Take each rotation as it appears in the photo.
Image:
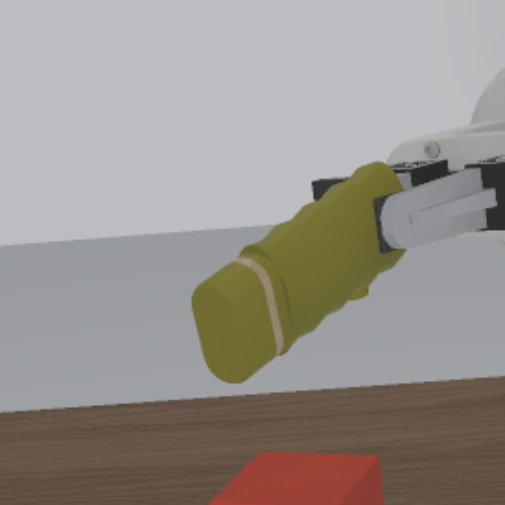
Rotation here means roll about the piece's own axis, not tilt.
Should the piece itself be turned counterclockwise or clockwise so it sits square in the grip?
Counterclockwise
